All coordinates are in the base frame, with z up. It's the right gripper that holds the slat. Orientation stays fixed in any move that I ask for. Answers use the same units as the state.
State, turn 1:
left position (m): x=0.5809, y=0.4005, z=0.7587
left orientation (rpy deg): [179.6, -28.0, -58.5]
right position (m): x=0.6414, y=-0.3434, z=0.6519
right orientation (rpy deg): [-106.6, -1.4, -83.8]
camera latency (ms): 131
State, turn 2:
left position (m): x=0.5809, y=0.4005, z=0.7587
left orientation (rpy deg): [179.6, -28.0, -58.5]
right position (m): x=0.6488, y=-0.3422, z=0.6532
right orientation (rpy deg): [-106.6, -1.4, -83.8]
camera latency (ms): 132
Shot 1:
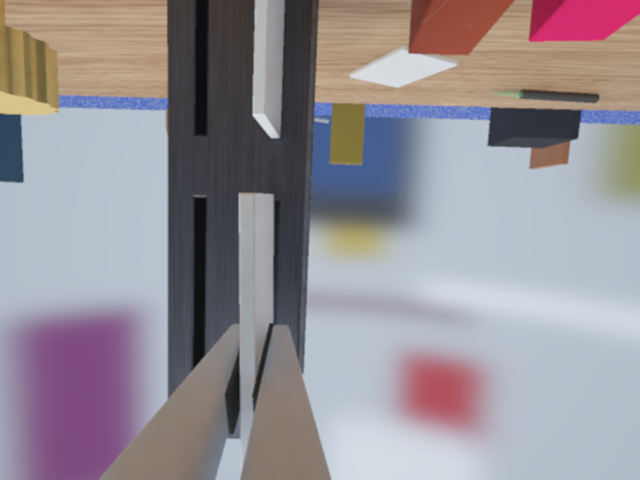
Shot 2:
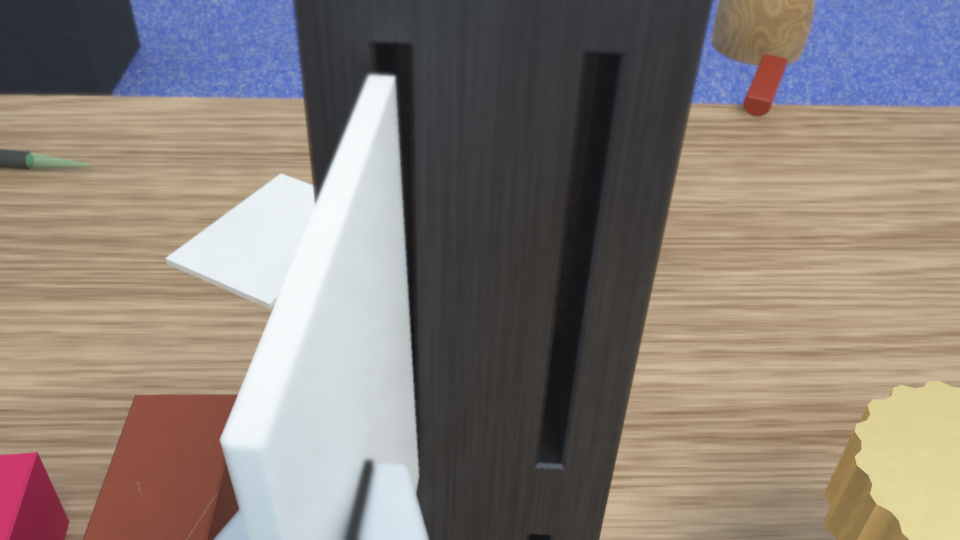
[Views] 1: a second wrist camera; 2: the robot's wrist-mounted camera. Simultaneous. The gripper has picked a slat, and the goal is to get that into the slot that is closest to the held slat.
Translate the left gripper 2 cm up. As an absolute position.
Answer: x=0.5809, y=0.4005, z=0.7787
